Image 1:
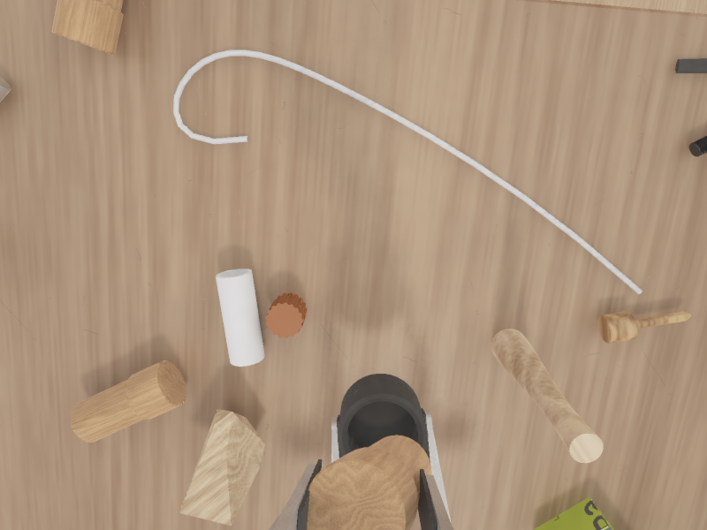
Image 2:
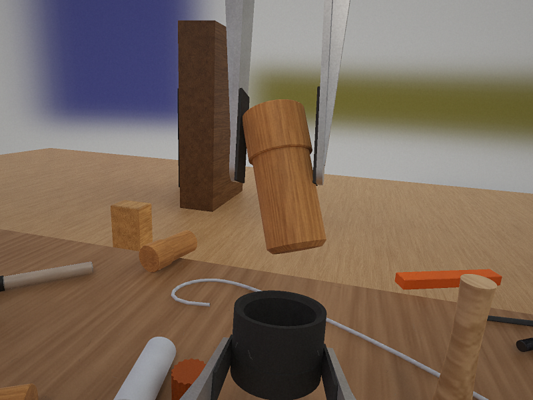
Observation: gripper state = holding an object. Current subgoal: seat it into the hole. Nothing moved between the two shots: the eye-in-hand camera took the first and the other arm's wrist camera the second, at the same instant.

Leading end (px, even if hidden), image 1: (399, 469)
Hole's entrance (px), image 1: (382, 437)
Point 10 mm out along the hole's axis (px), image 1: (383, 448)
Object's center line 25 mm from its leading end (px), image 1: (383, 484)
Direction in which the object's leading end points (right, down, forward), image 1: [0.29, 0.19, 0.94]
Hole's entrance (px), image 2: (280, 307)
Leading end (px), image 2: (297, 250)
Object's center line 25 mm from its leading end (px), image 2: (286, 189)
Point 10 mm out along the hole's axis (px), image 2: (282, 283)
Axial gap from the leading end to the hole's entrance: 24.7 mm
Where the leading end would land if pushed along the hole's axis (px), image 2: (292, 309)
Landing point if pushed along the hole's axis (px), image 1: (395, 439)
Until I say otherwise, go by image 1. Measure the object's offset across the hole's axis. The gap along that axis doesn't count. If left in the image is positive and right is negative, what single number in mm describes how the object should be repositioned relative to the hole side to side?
+5.0 mm
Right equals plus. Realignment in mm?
-5.0 mm
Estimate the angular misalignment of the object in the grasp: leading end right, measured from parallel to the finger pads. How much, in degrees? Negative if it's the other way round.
14
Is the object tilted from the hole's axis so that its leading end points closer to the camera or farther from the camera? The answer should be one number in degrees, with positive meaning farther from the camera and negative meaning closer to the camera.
18
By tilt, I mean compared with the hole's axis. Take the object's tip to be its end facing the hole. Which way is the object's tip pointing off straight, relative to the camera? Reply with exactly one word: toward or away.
away
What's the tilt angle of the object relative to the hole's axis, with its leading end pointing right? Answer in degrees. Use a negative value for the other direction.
14
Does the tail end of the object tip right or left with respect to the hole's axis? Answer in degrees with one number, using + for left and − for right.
14
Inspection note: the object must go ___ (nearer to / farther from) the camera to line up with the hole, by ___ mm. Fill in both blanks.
Nearer to, 1.4 mm
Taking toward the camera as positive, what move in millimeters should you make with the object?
1.4 mm
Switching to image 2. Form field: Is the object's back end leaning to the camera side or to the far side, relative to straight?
The back end leans 17° to the far side.
